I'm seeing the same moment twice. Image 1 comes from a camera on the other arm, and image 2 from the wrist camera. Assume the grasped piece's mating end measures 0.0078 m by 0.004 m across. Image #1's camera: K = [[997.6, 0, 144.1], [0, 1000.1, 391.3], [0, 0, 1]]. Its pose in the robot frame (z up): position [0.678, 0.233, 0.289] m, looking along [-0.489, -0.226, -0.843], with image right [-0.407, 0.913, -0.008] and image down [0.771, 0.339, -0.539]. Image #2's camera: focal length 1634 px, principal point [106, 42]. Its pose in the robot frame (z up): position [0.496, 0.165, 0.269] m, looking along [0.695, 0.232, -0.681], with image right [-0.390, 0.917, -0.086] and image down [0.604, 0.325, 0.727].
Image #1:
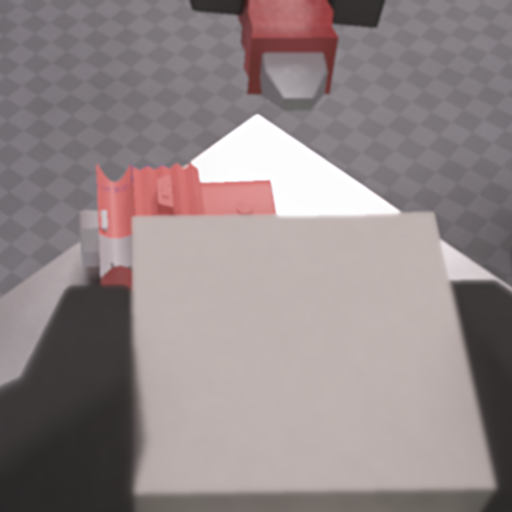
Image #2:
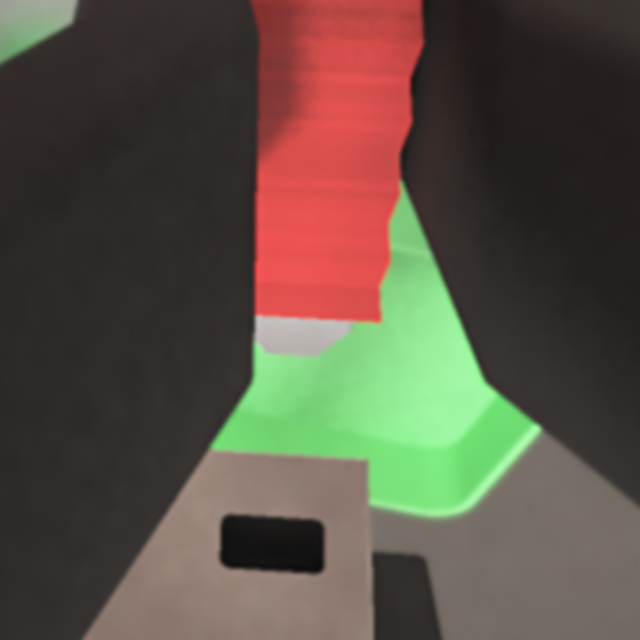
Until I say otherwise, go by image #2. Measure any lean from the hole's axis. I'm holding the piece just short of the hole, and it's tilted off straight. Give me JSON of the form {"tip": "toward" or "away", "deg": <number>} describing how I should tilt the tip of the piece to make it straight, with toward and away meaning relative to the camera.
{"tip": "away", "deg": 6}

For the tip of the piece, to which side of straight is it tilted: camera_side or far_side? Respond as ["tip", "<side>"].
["tip", "camera_side"]

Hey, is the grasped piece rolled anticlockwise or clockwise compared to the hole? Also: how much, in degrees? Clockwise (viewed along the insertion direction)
0°

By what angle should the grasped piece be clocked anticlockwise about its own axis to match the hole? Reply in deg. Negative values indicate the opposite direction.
0

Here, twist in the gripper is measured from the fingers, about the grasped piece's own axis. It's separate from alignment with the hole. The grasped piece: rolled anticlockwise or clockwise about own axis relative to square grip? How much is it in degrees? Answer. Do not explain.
Clockwise, 6°

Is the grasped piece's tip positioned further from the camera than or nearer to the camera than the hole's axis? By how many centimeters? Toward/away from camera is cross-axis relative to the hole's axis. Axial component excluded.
0.0 cm

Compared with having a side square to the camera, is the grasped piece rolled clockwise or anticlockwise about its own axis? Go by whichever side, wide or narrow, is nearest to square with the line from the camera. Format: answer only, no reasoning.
Anticlockwise
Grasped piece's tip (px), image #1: [298, 104]
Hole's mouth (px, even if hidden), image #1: [325, 297]
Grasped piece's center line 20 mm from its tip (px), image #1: [282, 14]
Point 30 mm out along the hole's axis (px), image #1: [298, 101]
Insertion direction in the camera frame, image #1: [0.01, 0.84, -0.54]
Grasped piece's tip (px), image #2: [291, 345]
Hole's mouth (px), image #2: [272, 543]
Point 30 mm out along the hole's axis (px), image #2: [291, 347]
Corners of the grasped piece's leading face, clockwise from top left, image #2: [266, 333], [317, 336], [317, 357], [265, 353]
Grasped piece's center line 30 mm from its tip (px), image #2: [321, 18]
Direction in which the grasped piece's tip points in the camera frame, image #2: [0.02, 0.76, 0.65]
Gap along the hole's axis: 3.0 cm
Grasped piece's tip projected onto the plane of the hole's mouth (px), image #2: [272, 540]
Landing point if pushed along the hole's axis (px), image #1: [324, 298]
